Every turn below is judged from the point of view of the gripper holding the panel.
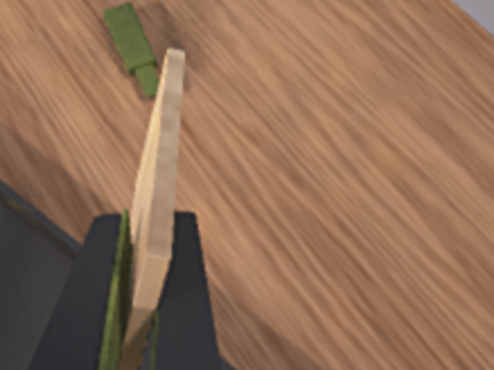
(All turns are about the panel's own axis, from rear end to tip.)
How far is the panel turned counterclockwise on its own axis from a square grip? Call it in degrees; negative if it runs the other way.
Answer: -15.8
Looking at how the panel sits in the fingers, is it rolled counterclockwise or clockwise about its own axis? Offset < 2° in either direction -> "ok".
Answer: Clockwise
